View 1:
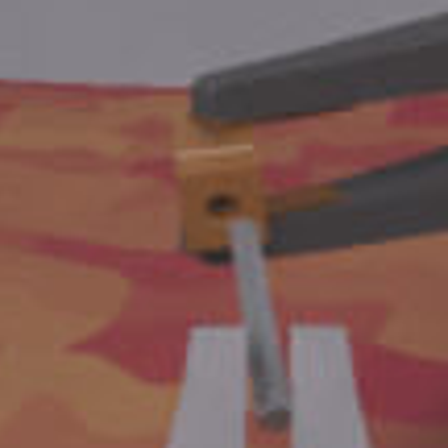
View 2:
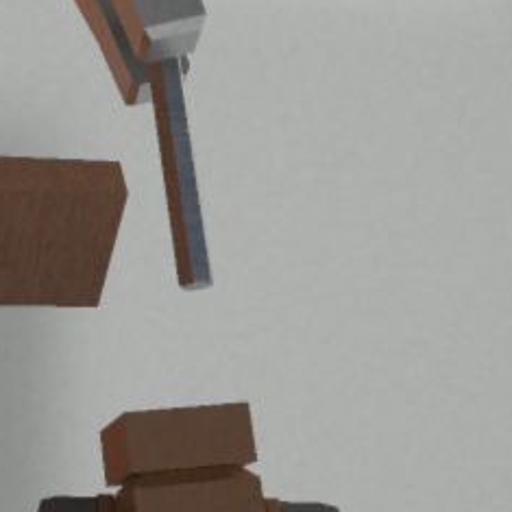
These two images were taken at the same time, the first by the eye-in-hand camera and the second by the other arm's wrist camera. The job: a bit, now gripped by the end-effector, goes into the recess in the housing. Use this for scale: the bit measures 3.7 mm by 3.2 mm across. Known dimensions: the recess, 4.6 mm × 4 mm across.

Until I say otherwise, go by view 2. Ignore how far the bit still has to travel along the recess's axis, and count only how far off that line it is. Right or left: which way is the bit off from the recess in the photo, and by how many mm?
Right, 4 mm
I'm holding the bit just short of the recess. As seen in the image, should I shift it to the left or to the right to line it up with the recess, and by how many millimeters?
To the left, 4 mm
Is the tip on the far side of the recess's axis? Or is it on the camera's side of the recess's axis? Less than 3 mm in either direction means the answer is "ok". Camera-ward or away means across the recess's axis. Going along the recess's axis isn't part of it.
ok
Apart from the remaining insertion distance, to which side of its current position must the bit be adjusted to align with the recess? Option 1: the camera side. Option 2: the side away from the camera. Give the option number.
2
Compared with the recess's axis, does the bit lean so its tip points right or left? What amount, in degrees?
0 degrees
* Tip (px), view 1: (244,230)
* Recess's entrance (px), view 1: (223,210)
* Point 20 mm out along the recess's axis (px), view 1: (234,293)
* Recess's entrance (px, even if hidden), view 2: (171,417)
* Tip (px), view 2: (196,286)
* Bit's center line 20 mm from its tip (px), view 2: (169,97)
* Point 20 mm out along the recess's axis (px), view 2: (144,218)
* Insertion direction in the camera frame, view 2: [0.11, 0.95, -0.29]
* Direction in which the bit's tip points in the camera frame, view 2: [0.11, 0.95, -0.29]
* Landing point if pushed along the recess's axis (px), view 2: (214,410)
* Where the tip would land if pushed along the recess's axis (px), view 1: (236,184)
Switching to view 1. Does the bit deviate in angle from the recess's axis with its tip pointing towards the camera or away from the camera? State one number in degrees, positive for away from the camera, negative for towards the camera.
0
